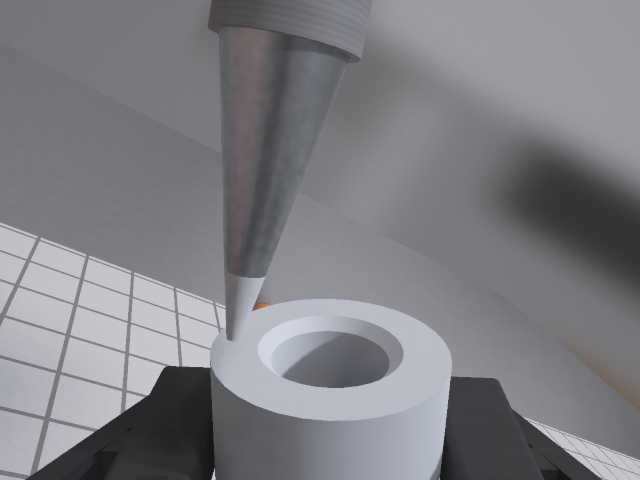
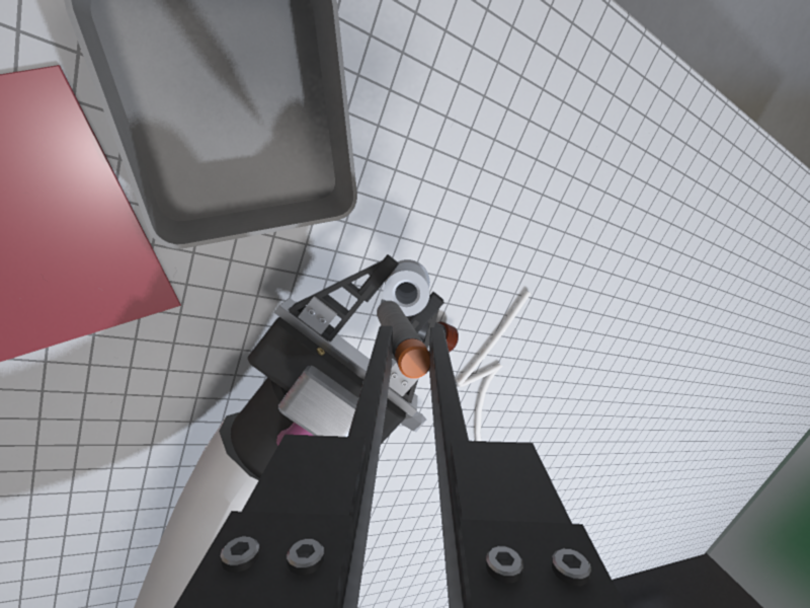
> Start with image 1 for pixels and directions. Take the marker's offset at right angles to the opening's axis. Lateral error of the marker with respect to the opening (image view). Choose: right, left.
Left

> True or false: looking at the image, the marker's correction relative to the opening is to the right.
True

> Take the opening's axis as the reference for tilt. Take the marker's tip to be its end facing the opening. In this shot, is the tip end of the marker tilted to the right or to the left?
It's tilted to the left.

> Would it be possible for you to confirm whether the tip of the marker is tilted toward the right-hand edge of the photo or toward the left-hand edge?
It is tilted toward the left-hand edge.

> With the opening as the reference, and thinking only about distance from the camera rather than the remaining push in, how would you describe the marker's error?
Closer to the camera than the target

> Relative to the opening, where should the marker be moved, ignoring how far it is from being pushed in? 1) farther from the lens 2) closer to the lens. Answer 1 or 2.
1

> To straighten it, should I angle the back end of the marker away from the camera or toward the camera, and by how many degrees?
Toward the camera, 5 degrees

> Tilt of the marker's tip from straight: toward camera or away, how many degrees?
Toward, 5°
